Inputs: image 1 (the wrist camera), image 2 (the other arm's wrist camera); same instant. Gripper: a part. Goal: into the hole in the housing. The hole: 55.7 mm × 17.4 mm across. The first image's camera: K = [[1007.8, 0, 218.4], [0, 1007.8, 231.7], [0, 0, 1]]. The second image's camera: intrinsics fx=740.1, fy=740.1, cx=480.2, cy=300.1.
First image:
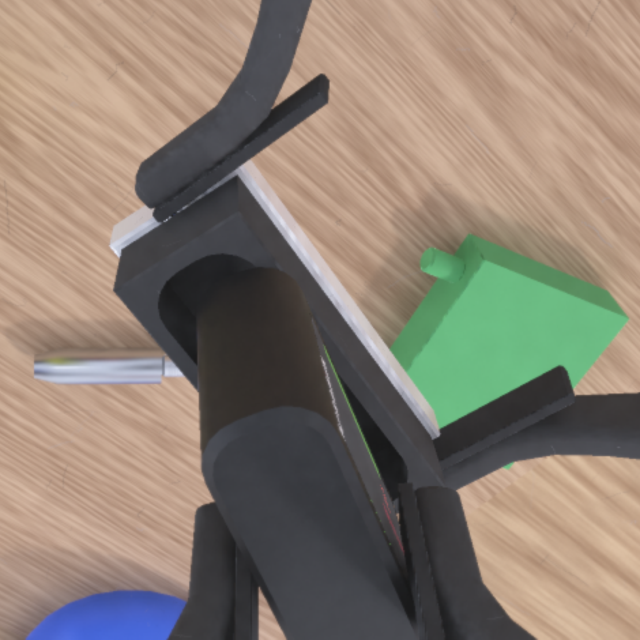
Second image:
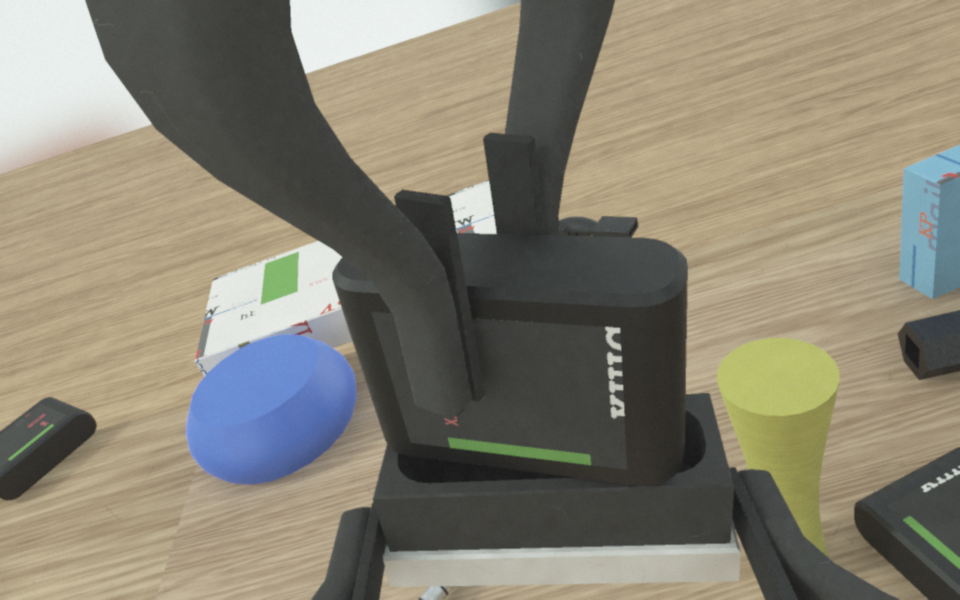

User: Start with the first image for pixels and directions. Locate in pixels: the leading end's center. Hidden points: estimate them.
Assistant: (298, 413)

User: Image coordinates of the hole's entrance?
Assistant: (288, 395)

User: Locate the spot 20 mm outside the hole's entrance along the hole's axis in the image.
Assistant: (296, 475)

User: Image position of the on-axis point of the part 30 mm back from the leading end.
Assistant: (323, 541)

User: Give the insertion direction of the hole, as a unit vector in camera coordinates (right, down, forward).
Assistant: [0.00, -0.42, 0.91]

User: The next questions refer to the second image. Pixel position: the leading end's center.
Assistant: (528, 439)

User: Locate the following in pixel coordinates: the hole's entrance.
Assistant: (547, 442)

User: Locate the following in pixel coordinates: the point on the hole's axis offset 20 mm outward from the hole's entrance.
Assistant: (535, 356)

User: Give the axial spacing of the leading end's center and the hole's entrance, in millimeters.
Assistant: 1 mm

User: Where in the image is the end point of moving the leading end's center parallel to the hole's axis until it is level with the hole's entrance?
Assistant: (529, 442)

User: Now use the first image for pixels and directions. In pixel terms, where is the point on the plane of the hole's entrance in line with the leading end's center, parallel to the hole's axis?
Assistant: (298, 410)

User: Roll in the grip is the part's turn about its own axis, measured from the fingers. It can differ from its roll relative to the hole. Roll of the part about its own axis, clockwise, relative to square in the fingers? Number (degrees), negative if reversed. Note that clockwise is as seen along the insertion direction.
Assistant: -16

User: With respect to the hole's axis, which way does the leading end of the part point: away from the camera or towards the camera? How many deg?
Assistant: away, 1 degree

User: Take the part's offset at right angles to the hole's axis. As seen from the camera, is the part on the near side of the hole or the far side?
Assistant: far

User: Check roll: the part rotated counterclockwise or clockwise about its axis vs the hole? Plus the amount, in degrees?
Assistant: clockwise, 12 degrees

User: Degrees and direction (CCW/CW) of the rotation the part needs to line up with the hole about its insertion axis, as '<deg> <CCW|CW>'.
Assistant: 12 CCW

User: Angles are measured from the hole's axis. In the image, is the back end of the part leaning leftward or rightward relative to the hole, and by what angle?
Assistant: Rightward, 3°

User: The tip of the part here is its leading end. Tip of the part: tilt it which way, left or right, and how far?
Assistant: 3° to the right

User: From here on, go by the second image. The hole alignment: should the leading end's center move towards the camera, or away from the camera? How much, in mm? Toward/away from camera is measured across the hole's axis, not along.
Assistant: towards, 1 mm

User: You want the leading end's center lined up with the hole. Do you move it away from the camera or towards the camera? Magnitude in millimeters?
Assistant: towards, 1 mm
